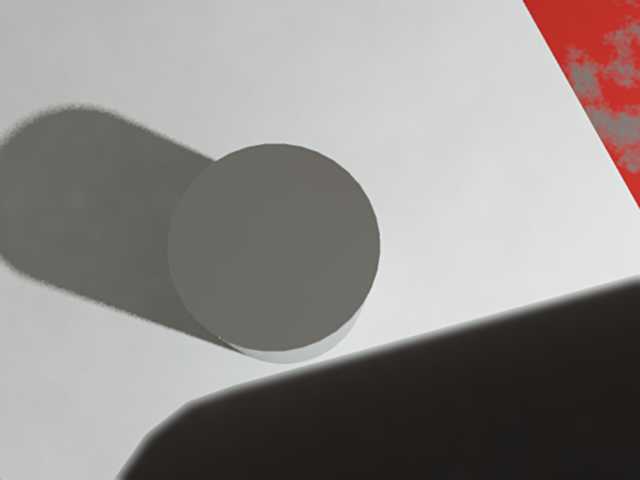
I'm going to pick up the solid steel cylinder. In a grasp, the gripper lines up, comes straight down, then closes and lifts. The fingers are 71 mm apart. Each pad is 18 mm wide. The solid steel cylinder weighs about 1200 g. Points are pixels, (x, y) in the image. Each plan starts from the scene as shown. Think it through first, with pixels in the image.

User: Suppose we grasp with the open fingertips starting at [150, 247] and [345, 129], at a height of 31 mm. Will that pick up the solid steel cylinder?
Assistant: Way in: clear.
The fingers overlap it by 30 mm from their tips.
They meet a corner or a slope.
That's too steep for friction to hold.
Answer: No

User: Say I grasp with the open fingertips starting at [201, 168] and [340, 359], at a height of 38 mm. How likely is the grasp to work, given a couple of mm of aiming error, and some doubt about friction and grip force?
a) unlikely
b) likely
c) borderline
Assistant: Way in: clear.
The fingers overlap it by 23 mm from their tips.
Width at the pads: 56 mm
Once gripped, the pads press on it head-on.
Weight: about 1200 g
Center of mass: [280, 265], 2 mm horizontally from the middle of where it's gripped
The pads can hold that.
Answer: b

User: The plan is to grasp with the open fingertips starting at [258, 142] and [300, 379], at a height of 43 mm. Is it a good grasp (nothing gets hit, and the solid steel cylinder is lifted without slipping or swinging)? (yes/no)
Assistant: Way in: clear.
The fingers overlap it by 18 mm from their tips.
Width at the pads: 56 mm
Once gripped, the pads press on it head-on.
Weight: about 1200 g
Center of mass: [280, 265], 0 mm horizontally from the middle of where it's gripped
The pads can hold that.
Answer: yes

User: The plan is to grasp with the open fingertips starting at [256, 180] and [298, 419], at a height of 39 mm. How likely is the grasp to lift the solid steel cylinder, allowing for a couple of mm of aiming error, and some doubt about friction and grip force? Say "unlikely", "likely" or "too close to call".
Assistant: Way in: a finger hits the solid steel cylinder at [219, 159].
Answer: unlikely

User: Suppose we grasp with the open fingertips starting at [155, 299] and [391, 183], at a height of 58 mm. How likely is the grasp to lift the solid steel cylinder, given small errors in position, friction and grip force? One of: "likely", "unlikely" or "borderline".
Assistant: Way in: clear.
The fingers overlap it by 3 mm from their tips.
Width at the pads: 56 mm
Once gripped, the pads press on it head-on.
Weight: about 1200 g
Center of mass: [280, 265], 1 mm horizontally from the middle of where it's gripped
The pads can hold that.
Answer: likely

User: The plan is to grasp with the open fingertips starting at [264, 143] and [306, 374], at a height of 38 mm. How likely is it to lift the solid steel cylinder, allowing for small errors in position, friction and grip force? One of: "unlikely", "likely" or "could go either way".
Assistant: Way in: clear.
The fingers overlap it by 23 mm from their tips.
Width at the pads: 56 mm
Once gripped, the pads press on it head-on.
Weight: about 1200 g
Center of mass: [280, 265], 2 mm horizontally from the middle of where it's gripped
The pads can hold that.
Answer: likely

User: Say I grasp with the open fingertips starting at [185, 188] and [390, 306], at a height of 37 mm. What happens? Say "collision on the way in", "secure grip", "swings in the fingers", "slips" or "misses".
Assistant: Way in: clear.
The fingers overlap it by 24 mm from their tips.
Width at the pads: 55 mm
Once gripped, the pads press on it head-on.
Weight: about 1200 g
Center of mass: [280, 265], 5 mm horizontally from the middle of where it's gripped
The pads can hold that.
Answer: secure grip

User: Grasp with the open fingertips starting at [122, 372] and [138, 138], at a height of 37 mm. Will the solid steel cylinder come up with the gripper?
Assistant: Way in: clear.
Between the pads: nothing. They close 7 mm to the side of it.
Answer: No
